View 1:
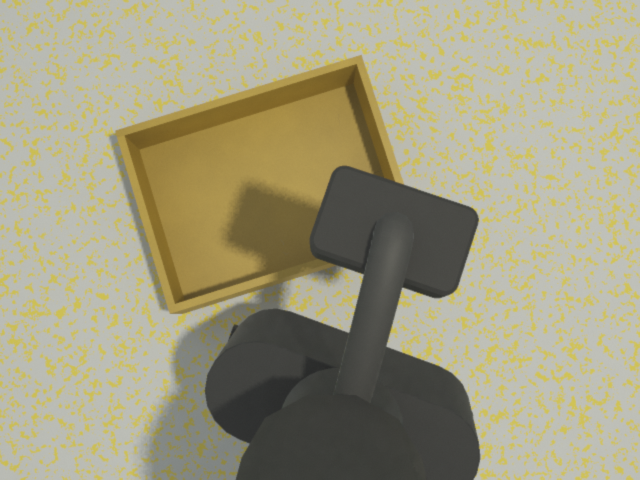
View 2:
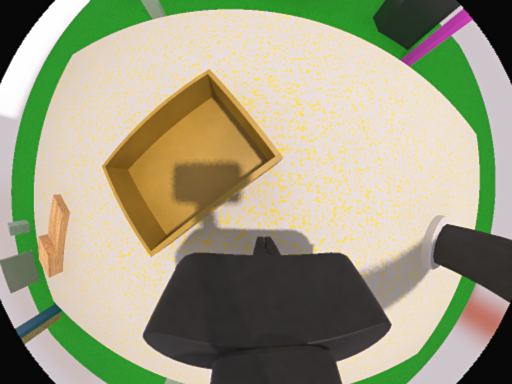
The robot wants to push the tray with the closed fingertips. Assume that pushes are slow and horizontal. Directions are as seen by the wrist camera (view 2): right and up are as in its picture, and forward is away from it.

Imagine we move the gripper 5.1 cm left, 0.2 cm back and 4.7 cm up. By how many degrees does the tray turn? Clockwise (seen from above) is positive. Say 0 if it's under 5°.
0

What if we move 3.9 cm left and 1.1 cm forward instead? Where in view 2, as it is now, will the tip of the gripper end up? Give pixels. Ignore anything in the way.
(223, 235)

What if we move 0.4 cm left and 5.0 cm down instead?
(259, 286)

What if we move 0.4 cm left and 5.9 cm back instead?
(262, 266)
